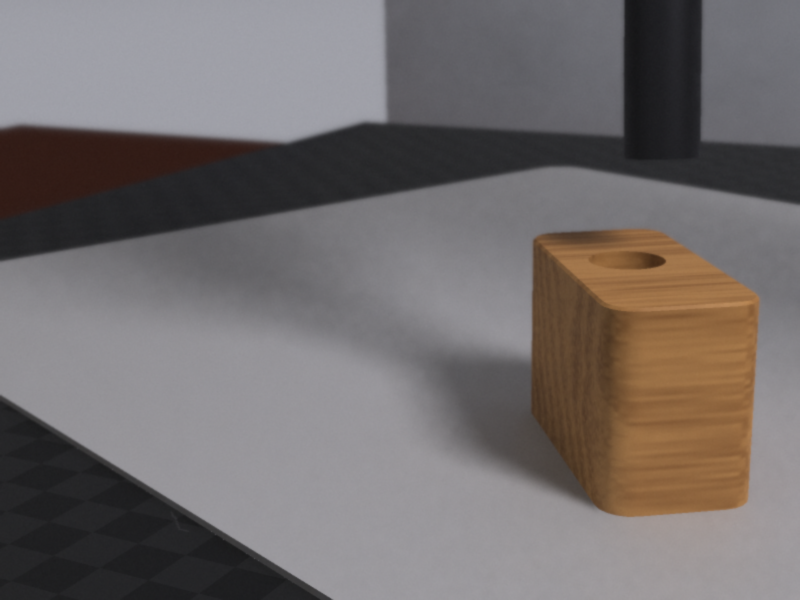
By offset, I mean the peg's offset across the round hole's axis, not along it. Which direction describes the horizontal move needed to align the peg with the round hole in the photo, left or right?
Left

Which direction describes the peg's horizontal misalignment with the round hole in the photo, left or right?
Right

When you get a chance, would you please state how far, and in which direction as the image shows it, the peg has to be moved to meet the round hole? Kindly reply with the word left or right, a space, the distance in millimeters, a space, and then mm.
left 7 mm

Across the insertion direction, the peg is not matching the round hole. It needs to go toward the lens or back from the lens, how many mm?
Toward the lens, 5 mm.

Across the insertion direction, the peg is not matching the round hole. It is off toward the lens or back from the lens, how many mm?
Back from the lens, 5 mm.

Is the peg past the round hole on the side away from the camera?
Yes

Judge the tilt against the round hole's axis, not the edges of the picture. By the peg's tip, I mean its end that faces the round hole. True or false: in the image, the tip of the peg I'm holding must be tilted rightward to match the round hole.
False

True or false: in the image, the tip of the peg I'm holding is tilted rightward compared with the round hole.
True

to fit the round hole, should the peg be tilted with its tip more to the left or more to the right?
left

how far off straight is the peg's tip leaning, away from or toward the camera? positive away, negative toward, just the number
-6°

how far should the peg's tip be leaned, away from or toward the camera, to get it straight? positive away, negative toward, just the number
+6°
